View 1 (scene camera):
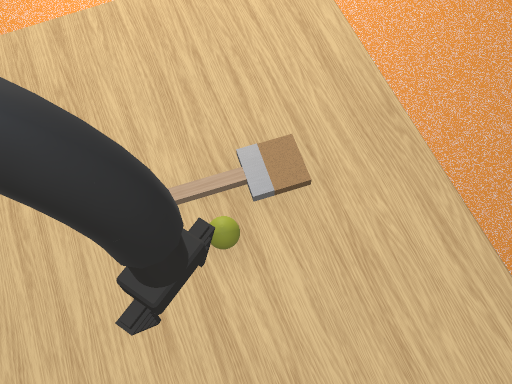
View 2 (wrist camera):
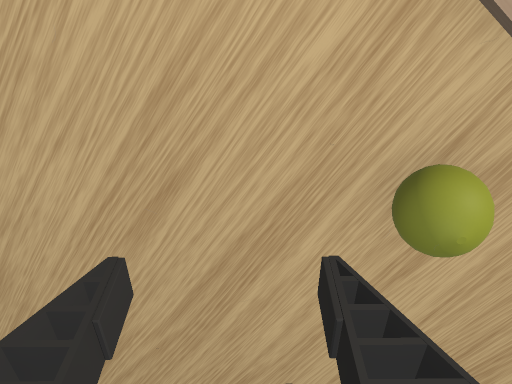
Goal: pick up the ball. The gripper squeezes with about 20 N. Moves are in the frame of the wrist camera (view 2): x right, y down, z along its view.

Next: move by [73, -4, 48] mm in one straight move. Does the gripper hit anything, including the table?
Yes.
